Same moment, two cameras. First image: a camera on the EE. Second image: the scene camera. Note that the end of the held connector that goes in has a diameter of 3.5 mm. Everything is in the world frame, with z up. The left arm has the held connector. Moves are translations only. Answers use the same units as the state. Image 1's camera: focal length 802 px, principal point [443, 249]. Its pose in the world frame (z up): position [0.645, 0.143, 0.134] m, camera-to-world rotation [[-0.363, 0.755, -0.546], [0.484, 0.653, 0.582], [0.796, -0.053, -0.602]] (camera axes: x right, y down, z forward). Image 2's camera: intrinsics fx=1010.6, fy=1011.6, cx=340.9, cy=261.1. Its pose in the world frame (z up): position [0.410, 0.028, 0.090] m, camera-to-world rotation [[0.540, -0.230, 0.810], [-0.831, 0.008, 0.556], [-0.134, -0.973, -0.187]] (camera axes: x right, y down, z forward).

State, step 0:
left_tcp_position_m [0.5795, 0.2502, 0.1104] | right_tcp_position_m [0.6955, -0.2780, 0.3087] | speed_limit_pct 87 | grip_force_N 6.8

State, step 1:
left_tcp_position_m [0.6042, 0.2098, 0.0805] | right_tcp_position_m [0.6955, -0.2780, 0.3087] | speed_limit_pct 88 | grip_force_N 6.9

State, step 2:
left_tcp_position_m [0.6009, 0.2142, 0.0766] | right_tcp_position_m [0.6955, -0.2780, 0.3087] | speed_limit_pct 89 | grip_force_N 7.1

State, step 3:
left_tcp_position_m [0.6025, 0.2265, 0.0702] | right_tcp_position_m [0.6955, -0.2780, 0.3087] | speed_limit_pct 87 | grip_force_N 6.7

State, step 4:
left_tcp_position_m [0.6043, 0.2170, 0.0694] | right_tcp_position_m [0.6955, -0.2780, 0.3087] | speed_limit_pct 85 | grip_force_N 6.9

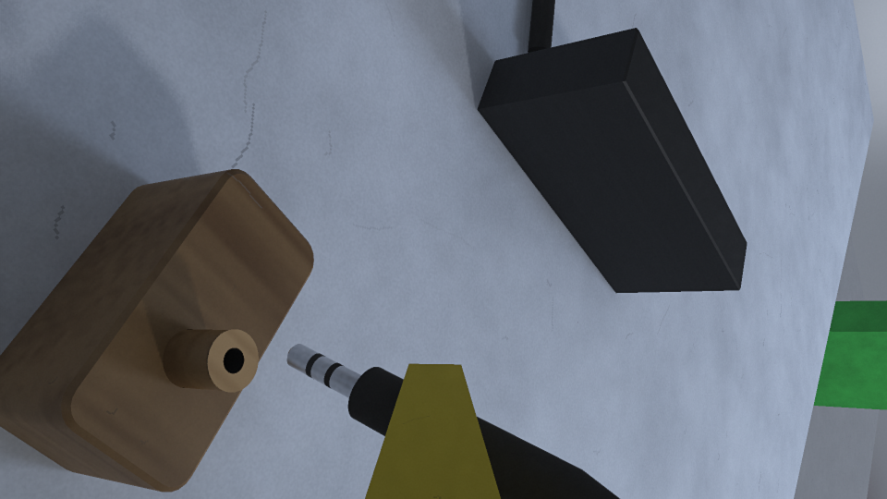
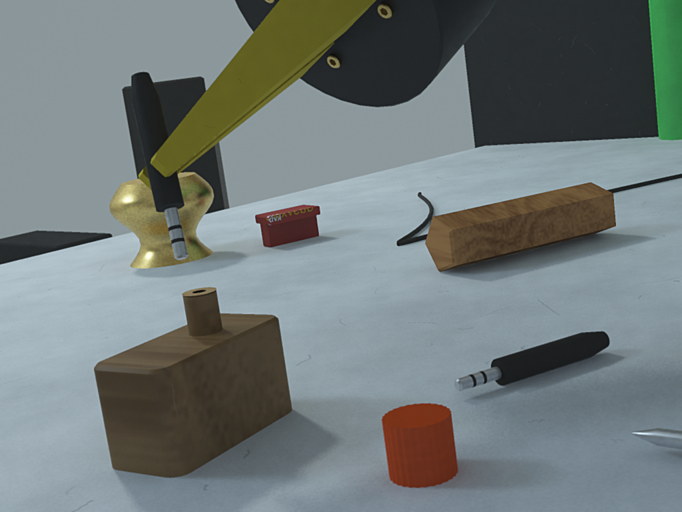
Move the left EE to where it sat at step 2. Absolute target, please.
[0.6009, 0.2142, 0.0766]
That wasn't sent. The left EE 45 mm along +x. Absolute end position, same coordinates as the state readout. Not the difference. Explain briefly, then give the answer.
Now at [0.6043, 0.2170, 0.0694]
Move by [0.0450, 0.0000, 0.0000]
x: 0.6043 + 0.0450 = 0.6493
y: 0.2170 + 0.0000 = 0.2170
z: 0.0694 + 0.0000 = 0.0694
=> [0.6493, 0.2170, 0.0694]
